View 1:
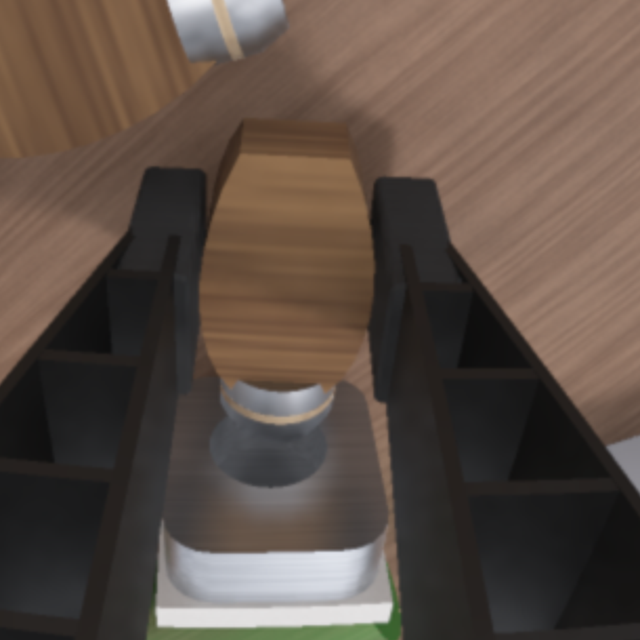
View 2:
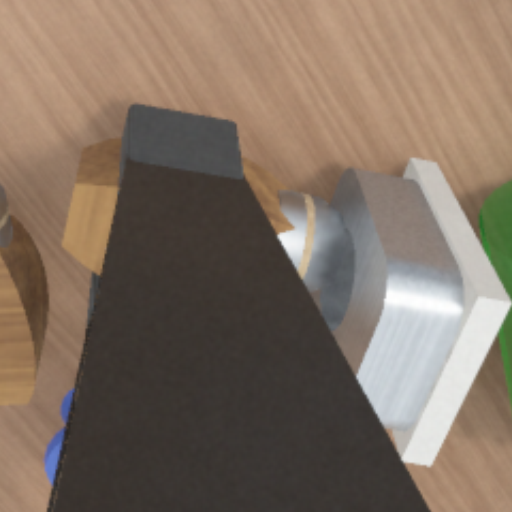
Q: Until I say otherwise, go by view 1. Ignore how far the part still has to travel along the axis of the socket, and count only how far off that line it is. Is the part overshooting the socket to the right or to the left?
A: right
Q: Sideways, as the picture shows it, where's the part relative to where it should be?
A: Too far right
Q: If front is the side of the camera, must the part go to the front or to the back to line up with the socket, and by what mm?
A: To the front, 7.2 mm.
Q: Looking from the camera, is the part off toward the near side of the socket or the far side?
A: Far side
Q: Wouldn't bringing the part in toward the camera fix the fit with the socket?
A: Yes
